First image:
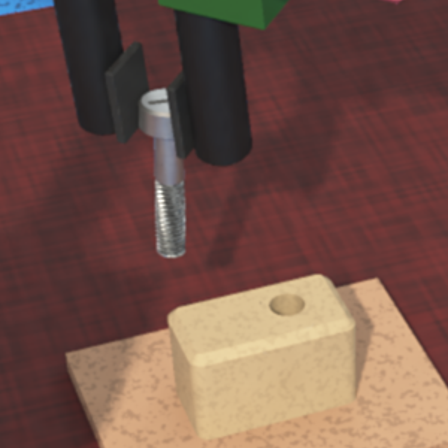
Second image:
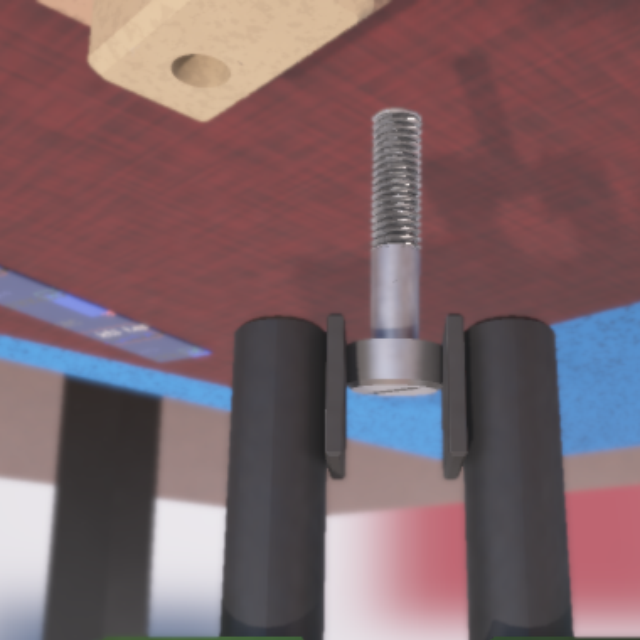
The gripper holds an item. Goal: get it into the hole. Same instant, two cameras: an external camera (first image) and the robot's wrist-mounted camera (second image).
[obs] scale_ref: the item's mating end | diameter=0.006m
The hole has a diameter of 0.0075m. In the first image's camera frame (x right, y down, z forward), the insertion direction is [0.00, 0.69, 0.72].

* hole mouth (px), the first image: [287, 304]
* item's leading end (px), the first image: [171, 250]
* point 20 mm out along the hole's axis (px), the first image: [282, 225]
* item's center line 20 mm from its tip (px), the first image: [169, 163]
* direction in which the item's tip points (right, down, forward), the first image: [-0.06, 0.77, 0.64]
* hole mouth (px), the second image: [200, 71]
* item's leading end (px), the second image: [397, 117]
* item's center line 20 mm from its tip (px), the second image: [395, 278]
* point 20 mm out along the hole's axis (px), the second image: [192, 217]
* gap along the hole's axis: 8 mm
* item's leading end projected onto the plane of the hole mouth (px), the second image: [397, 58]
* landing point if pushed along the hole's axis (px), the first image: [174, 282]
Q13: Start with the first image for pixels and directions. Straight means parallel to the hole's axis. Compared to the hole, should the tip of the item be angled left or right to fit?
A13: Right.
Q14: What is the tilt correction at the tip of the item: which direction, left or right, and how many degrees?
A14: Right, 4°
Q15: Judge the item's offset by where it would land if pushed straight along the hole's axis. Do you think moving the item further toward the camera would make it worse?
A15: No
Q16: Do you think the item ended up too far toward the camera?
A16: No
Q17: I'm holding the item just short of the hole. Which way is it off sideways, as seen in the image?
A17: Left.
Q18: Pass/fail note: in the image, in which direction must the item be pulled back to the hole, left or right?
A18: Right
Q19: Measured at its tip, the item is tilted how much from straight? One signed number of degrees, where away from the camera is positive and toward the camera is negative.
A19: -6°
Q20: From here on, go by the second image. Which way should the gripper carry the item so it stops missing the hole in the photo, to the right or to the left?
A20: It should carry it to the left.
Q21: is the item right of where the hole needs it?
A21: yes
